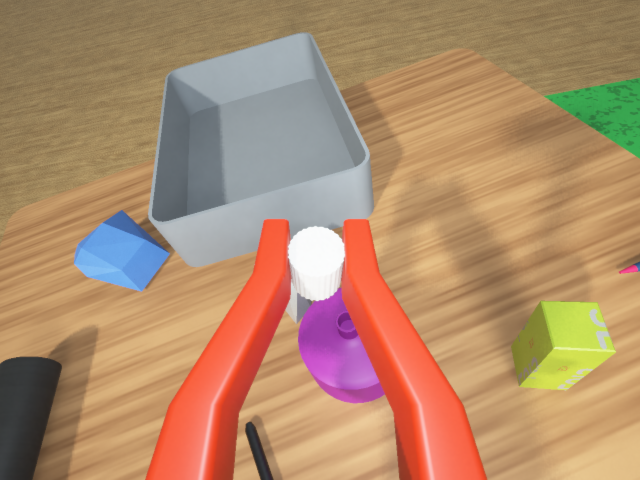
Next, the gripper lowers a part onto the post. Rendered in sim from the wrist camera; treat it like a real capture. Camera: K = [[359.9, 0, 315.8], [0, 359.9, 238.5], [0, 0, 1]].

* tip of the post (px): x=347, y=321
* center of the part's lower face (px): x=316, y=277
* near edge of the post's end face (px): x=350, y=331
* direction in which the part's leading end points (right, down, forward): [0.00, 0.50, 0.87]
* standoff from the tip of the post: 50.1 mm
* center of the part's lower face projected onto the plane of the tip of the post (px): x=335, y=331
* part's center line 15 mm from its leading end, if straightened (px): x=308, y=254
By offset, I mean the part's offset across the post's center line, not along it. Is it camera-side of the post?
Yes.
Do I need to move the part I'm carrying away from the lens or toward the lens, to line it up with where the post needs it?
I need to move it away from the lens.
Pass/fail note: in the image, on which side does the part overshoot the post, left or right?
Left
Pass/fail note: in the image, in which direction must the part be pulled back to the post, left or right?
Right
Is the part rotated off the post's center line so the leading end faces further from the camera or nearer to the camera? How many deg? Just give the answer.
10° further
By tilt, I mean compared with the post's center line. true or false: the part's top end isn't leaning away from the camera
true
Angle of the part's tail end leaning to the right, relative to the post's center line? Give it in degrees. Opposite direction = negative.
8
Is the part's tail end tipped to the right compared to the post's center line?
yes
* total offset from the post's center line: 7.6 mm
